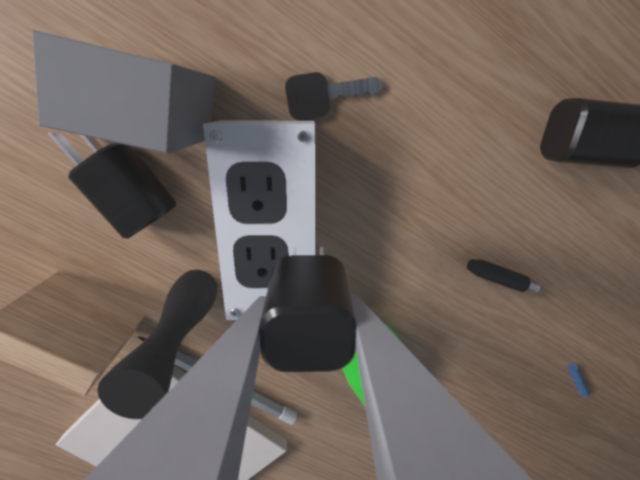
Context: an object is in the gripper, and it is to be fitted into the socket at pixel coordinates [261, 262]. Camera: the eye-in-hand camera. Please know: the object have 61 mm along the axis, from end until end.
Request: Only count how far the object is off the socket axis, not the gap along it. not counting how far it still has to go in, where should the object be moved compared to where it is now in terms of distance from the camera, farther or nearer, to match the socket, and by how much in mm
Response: farther, 10.8 mm
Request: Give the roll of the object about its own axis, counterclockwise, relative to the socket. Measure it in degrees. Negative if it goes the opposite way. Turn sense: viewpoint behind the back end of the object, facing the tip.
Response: 0
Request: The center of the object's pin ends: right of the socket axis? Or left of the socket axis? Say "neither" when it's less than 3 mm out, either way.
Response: right
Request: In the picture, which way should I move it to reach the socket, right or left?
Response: left
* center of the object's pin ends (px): (308, 262)
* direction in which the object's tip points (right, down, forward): [-0.03, -0.37, 0.93]
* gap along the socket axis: 13.7 mm
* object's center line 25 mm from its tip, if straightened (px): (308, 288)
